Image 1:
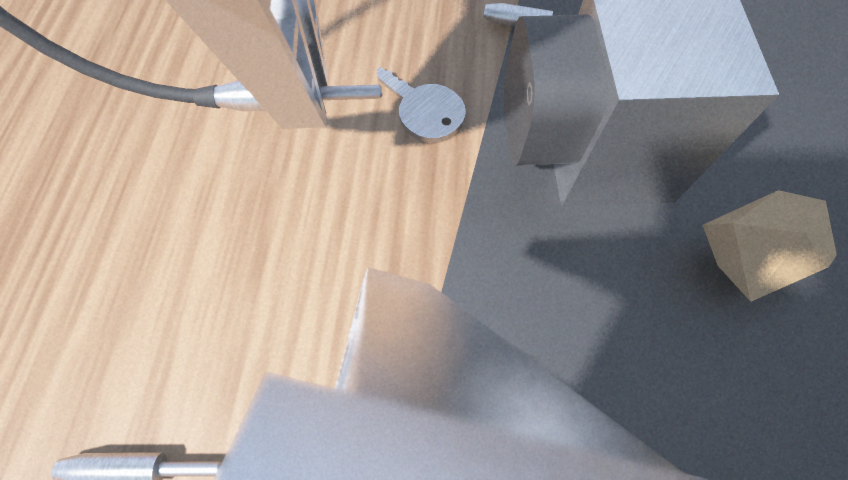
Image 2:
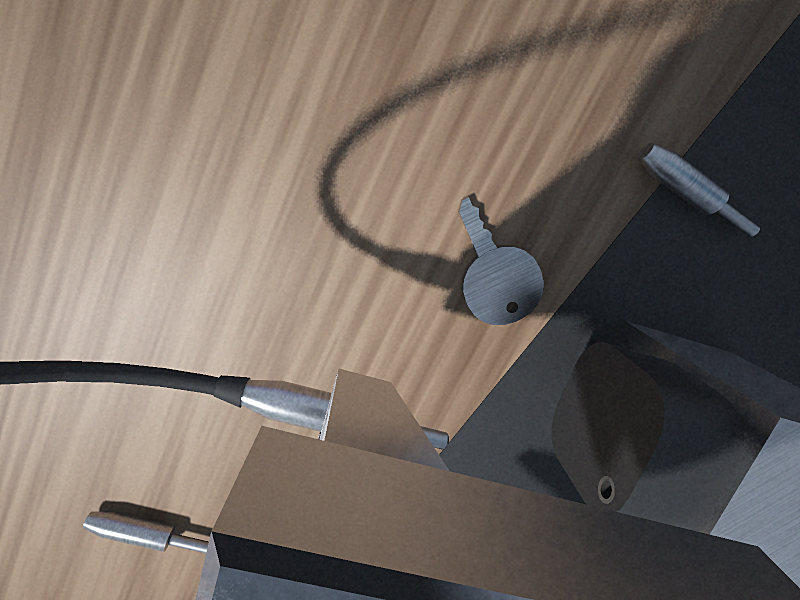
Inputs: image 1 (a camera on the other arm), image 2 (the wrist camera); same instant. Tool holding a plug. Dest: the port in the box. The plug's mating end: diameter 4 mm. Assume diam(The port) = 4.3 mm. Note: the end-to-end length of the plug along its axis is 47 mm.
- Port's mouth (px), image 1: (529, 94)
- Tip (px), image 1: (381, 91)
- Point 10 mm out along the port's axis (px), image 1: (495, 95)
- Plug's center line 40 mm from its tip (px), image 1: (243, 95)
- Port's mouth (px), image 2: (606, 489)
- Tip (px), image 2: (447, 441)
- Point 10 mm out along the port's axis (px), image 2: (569, 481)
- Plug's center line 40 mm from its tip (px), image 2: (278, 400)
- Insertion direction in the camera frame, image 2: [0.95, 0.27, 0.13]
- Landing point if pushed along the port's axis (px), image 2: (610, 481)
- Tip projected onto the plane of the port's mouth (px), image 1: (528, 87)
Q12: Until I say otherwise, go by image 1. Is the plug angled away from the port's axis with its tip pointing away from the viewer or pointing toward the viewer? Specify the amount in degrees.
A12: 0°
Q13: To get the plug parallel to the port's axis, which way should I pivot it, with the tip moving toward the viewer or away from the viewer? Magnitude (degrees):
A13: 0°
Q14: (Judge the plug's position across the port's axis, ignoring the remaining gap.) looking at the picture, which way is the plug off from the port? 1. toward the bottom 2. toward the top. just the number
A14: 2
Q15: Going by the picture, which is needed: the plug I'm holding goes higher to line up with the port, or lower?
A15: lower
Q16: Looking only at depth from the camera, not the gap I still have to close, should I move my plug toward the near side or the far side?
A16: Toward the near side.
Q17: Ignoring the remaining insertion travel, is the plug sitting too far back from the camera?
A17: Yes.
